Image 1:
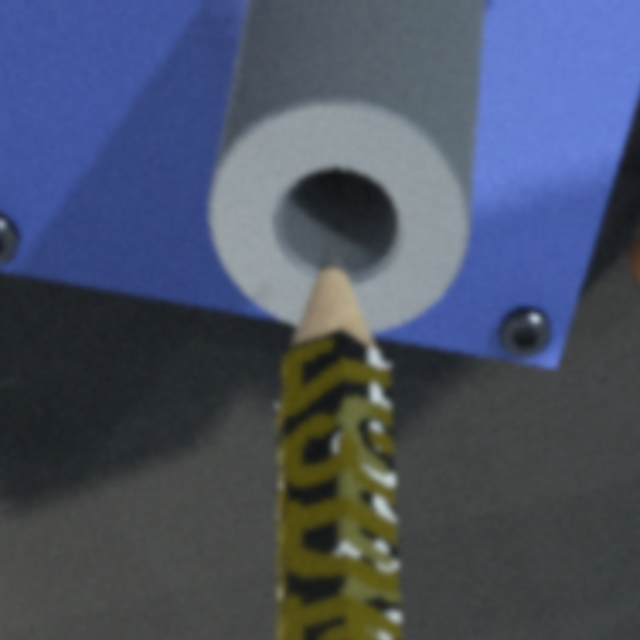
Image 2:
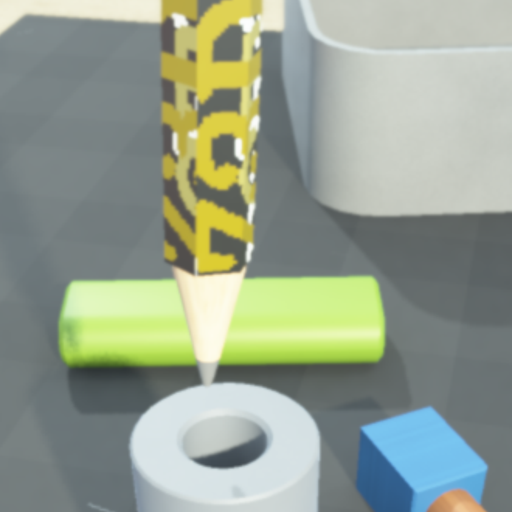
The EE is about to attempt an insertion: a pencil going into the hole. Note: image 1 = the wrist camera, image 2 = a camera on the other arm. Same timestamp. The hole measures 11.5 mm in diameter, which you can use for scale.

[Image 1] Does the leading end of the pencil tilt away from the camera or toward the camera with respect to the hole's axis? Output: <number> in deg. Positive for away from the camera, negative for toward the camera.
1
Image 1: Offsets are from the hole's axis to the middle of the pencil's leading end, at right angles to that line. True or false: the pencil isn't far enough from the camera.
True
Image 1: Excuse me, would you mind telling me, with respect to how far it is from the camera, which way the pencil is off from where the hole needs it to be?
Too near the camera
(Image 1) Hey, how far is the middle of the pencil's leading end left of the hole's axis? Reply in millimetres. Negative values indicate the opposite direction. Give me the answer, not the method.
0
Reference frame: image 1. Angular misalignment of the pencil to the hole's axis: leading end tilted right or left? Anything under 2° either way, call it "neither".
left
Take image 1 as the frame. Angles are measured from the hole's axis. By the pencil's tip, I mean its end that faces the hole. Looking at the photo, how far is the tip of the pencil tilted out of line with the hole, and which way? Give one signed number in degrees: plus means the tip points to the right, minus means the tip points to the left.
-5°
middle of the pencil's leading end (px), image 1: (331, 254)
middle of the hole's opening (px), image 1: (339, 226)
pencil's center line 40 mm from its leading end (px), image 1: (336, 565)
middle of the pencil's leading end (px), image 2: (207, 384)
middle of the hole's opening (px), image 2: (224, 437)
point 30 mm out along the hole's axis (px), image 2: (215, 228)
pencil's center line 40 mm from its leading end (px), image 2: (211, 49)
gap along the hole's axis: 8 mm
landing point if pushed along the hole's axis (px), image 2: (209, 431)
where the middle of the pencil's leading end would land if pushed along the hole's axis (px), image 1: (337, 203)
